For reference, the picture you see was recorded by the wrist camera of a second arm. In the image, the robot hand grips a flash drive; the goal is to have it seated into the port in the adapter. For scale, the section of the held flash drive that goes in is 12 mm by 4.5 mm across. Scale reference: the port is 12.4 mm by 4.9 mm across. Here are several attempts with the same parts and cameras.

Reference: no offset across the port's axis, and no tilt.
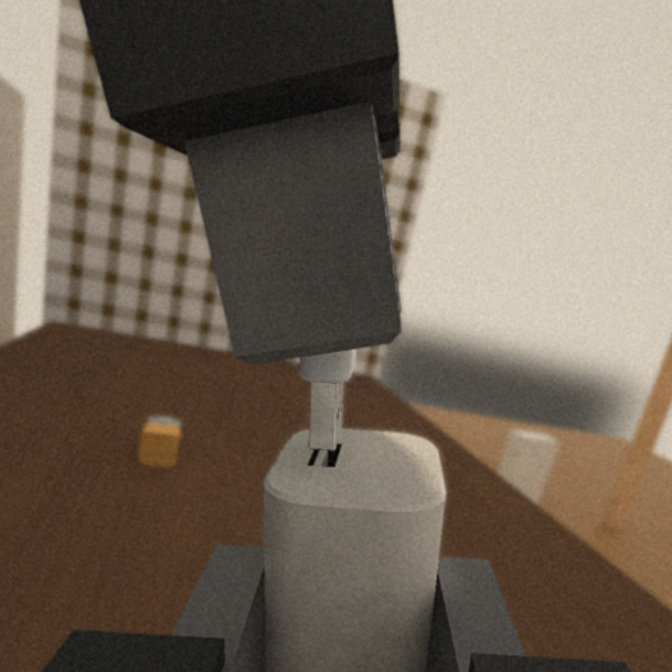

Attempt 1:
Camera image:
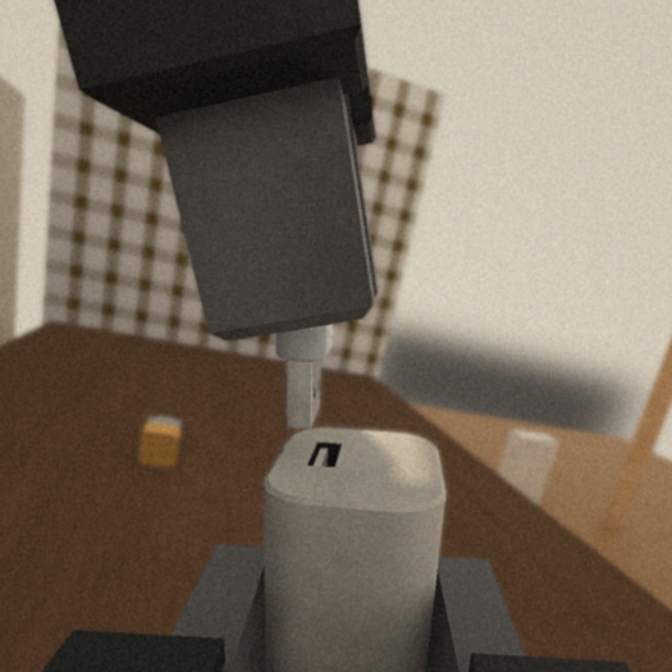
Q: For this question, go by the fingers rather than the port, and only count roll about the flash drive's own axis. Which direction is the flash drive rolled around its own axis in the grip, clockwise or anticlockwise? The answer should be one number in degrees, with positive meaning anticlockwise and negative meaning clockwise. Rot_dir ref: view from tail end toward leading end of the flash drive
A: 0

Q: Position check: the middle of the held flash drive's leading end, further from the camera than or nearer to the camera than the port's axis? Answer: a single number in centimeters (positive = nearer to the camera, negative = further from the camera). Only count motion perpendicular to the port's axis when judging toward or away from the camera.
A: -0.33

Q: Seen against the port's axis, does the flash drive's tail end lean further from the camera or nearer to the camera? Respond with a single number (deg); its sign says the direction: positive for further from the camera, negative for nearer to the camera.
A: -1

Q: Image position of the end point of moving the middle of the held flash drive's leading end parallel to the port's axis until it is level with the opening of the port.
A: (302,447)

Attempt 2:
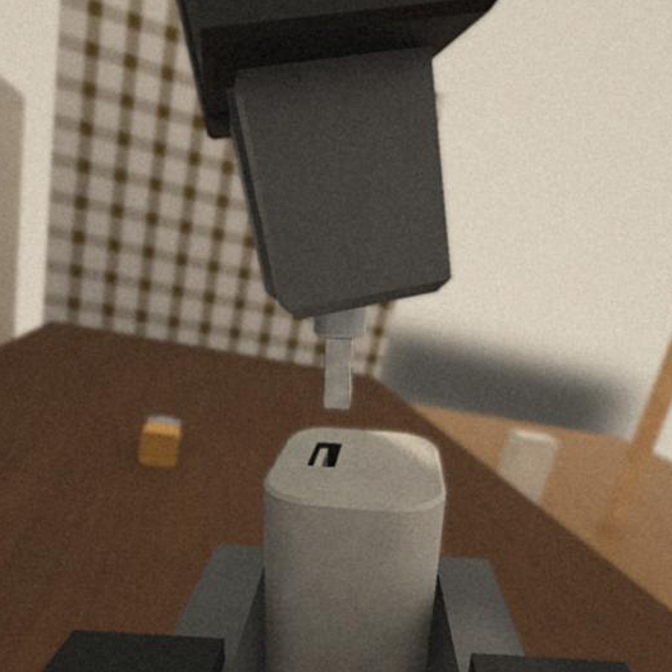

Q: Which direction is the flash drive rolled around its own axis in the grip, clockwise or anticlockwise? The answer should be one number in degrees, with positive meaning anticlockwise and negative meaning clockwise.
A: -15

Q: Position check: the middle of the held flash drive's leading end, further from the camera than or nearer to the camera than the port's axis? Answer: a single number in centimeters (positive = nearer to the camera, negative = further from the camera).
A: -0.11

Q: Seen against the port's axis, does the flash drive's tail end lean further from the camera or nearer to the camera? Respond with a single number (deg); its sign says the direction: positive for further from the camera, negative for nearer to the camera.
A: 0

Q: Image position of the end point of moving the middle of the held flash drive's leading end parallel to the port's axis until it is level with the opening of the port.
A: (335,452)

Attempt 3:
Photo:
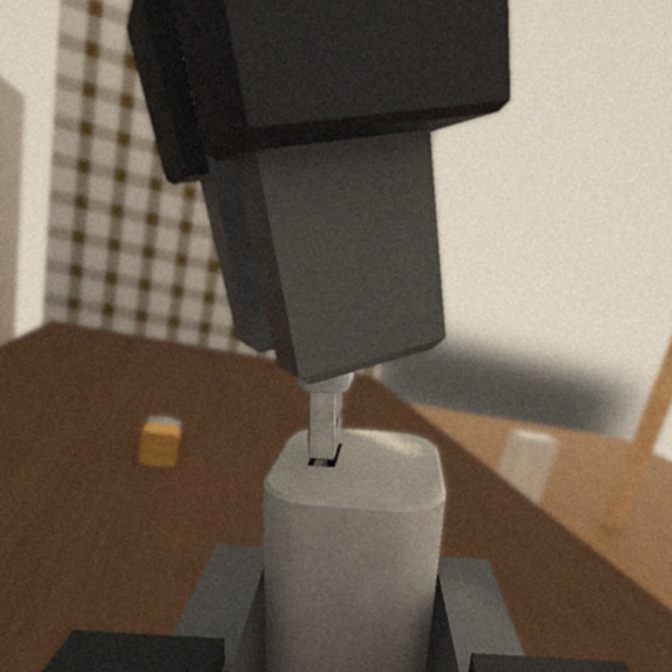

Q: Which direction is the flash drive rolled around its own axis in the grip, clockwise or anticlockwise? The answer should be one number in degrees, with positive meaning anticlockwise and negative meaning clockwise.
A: -31

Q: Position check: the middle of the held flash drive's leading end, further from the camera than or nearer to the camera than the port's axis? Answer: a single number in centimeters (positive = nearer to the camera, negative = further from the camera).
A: 0.00

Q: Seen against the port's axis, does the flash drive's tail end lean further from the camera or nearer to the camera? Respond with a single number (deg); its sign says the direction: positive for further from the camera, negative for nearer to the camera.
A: 0

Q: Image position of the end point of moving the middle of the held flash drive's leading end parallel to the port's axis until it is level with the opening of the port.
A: (324,453)

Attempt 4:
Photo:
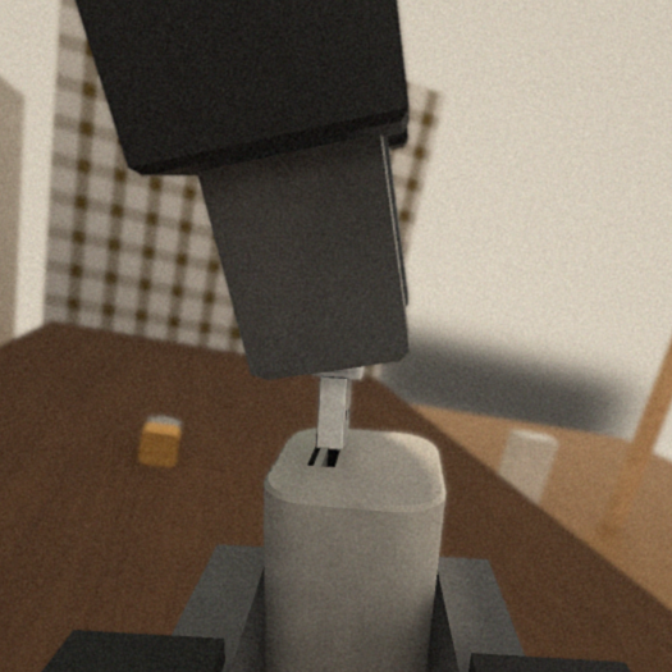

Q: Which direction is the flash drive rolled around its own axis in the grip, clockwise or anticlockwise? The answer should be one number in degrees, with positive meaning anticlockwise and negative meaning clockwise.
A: 0

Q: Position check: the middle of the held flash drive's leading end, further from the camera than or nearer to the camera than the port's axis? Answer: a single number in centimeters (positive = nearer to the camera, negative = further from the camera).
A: 0.16

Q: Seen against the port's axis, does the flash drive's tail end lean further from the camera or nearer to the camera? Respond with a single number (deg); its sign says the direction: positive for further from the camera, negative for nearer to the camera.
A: 14

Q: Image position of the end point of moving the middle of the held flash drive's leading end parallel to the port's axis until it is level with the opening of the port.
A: (332,457)

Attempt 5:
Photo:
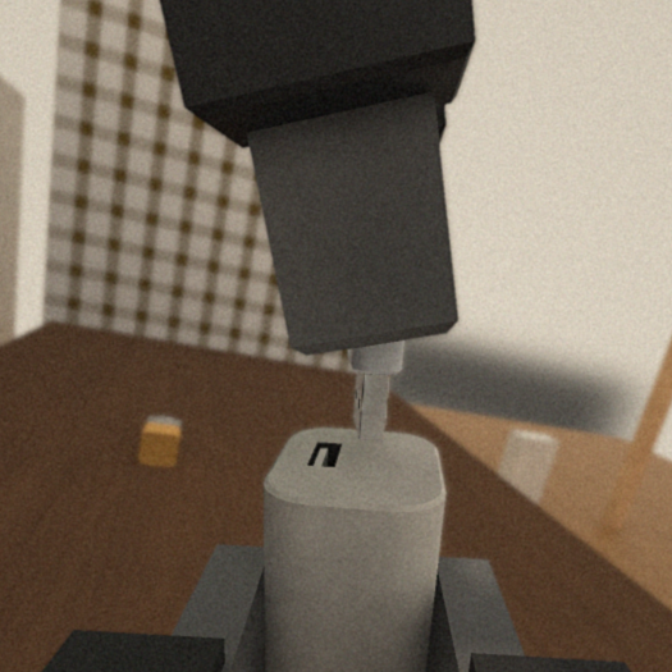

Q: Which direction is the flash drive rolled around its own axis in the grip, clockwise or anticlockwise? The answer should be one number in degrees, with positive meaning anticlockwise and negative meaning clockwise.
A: 10

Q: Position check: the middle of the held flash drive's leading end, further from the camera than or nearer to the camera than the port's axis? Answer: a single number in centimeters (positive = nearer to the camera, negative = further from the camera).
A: -0.23

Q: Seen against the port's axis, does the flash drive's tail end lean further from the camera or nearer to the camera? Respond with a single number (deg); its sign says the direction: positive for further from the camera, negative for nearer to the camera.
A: -2

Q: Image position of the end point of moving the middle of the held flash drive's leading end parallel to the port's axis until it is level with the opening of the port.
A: (366,451)
